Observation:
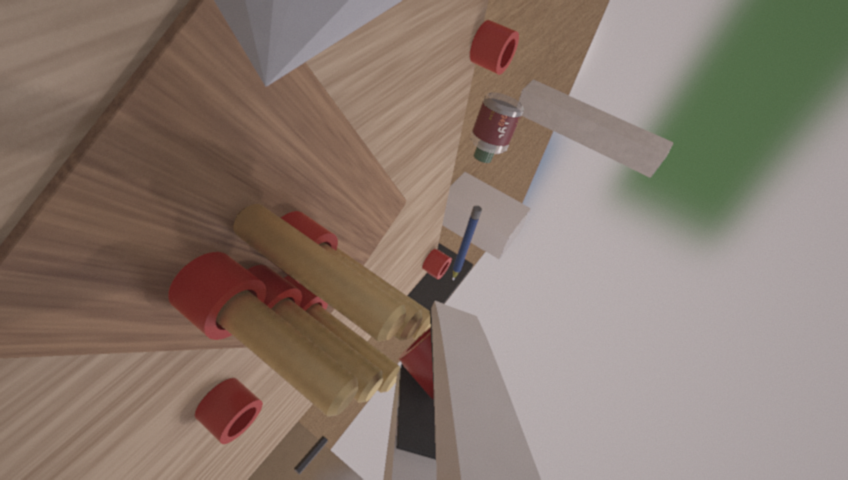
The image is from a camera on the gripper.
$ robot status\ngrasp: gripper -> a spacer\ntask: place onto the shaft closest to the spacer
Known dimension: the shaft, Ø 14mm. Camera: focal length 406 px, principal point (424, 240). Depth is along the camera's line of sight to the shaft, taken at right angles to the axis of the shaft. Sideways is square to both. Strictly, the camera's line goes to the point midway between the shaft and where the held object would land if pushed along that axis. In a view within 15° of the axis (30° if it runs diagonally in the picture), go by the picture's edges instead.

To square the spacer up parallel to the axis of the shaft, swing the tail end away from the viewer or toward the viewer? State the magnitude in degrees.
toward, 14 degrees
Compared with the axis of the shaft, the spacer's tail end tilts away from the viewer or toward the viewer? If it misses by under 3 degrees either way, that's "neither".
away
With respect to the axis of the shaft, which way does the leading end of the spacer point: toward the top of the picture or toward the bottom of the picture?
up
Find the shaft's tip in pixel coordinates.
(414, 328)
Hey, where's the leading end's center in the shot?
(422, 336)
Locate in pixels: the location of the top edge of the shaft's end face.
(422, 317)
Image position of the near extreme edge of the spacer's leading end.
(423, 339)
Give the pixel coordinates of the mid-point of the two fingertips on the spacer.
(435, 343)
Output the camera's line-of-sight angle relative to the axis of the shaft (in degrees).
79 degrees
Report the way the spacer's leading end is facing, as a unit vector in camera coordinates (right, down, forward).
[-0.66, -0.74, 0.09]
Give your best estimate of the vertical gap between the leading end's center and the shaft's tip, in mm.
4.2 mm
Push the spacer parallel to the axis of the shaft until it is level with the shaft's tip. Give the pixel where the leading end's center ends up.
(413, 330)
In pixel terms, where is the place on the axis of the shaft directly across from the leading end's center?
(423, 334)
